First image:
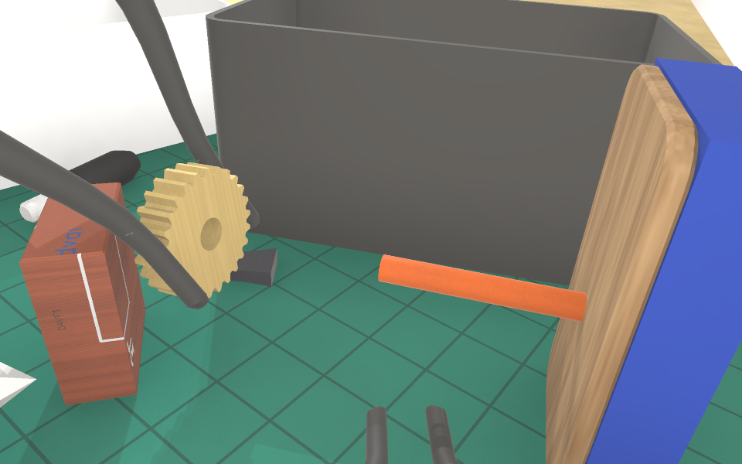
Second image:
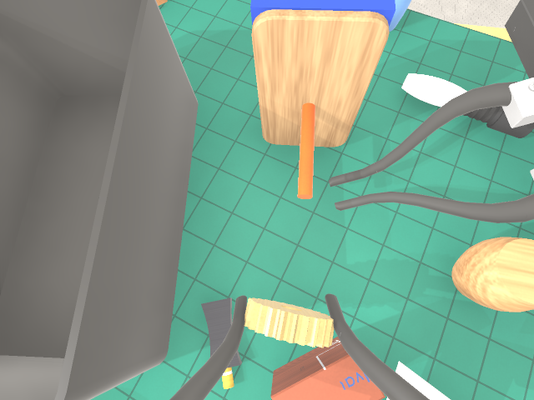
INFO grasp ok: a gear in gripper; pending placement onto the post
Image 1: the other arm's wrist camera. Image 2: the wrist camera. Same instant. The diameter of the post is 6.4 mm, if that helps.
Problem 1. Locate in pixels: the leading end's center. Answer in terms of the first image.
(211, 234)
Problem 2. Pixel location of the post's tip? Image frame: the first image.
(381, 267)
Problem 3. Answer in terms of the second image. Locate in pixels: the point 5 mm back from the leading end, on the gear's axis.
(288, 321)
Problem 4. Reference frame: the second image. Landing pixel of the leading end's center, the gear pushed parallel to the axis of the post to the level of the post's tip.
(296, 198)
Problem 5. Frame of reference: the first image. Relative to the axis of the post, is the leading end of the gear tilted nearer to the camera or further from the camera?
nearer
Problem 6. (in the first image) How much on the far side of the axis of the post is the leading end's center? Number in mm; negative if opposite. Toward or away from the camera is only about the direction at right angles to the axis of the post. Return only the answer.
+4.1
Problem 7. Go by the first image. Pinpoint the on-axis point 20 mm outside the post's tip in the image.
(301, 252)
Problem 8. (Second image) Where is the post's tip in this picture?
(304, 196)
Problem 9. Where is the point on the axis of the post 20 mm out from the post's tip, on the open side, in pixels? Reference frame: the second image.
(303, 242)
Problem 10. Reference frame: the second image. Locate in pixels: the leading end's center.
(291, 308)
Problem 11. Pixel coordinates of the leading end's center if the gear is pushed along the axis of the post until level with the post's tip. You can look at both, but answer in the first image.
(384, 268)
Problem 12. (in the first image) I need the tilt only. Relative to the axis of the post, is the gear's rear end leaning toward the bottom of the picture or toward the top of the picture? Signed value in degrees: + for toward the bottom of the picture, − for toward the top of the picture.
-1
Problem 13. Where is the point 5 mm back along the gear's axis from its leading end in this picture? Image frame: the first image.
(195, 230)
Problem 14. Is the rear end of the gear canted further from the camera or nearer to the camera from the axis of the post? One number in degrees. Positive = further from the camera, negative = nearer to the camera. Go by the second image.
+4
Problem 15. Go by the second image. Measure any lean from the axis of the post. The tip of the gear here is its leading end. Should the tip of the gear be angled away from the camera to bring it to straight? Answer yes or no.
yes
